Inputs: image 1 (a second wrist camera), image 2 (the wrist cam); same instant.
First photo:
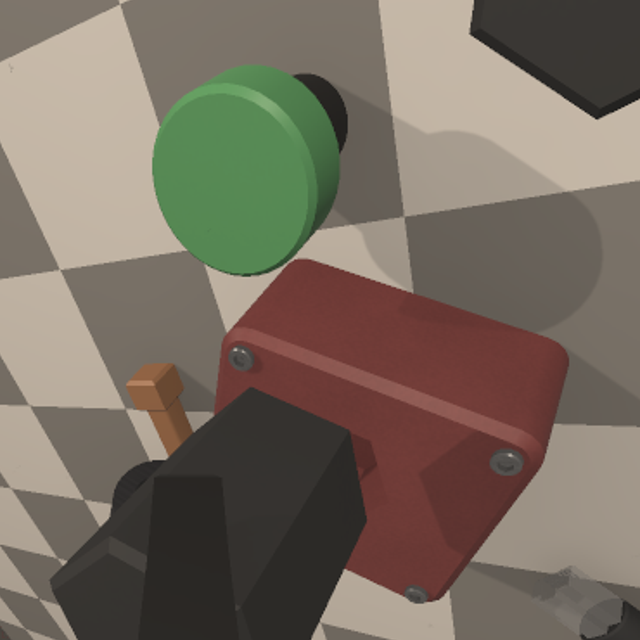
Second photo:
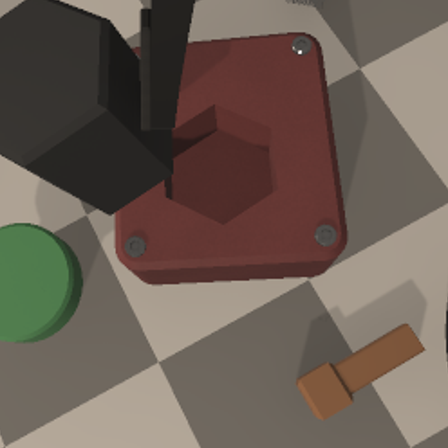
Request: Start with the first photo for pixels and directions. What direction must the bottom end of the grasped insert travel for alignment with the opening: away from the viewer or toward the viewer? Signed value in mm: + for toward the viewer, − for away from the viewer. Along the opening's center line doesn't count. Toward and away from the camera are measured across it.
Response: -21.5
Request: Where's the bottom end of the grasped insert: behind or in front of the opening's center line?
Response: in front
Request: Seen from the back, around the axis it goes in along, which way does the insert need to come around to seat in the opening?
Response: Counterclockwise
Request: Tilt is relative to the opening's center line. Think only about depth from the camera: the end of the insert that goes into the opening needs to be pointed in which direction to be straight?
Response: Toward the camera
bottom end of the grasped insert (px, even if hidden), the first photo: (277, 472)
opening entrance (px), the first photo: (315, 471)
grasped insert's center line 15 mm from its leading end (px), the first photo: (238, 527)
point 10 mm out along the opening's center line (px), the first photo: (297, 503)
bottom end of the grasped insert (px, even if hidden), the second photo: (113, 146)
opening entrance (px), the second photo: (218, 162)
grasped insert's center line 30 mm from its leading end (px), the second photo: (53, 94)
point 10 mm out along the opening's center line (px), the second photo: (217, 149)
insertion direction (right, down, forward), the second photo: [0.13, 0.33, 0.93]
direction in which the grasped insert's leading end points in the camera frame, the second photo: [0.30, 0.32, 0.90]
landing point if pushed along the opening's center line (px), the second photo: (131, 176)
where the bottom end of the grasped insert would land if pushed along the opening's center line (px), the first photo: (330, 388)
